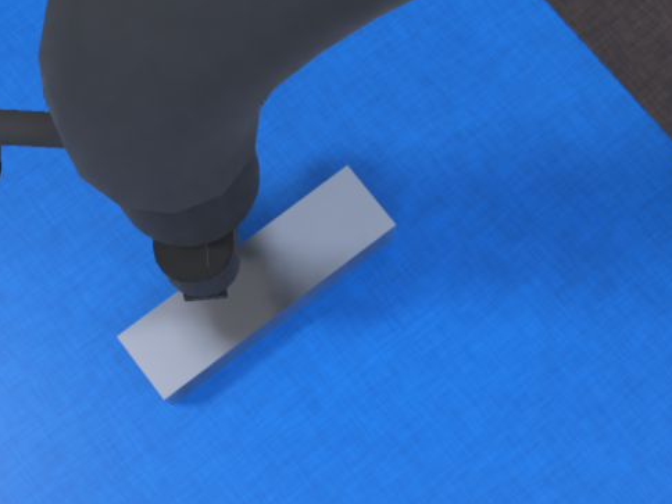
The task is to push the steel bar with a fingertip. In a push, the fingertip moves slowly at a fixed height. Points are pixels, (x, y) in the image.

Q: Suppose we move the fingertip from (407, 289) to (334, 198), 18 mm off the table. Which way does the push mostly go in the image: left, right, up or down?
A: up

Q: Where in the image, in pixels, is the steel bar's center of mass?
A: (259, 285)

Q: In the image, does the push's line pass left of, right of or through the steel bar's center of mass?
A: Right of it

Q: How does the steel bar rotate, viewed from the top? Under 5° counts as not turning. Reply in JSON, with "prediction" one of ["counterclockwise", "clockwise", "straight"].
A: {"prediction": "counterclockwise"}
